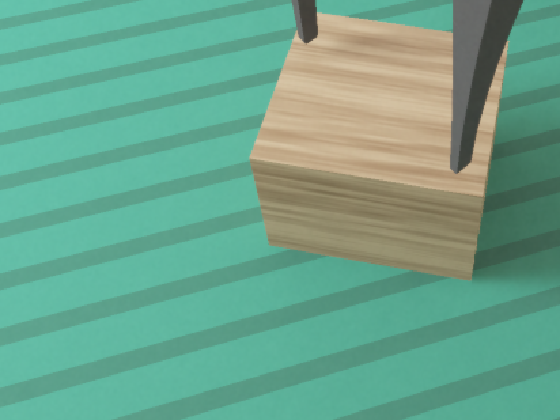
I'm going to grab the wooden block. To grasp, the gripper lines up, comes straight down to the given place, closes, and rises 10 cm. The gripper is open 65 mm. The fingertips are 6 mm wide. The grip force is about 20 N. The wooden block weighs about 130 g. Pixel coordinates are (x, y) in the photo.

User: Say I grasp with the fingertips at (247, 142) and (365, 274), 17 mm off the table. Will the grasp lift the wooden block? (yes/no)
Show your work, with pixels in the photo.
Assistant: Way in: clear.
The fingers overlap it by 33 mm from their tips.
They meet a corner or a slope.
That's too steep for friction to hold.
Answer: no
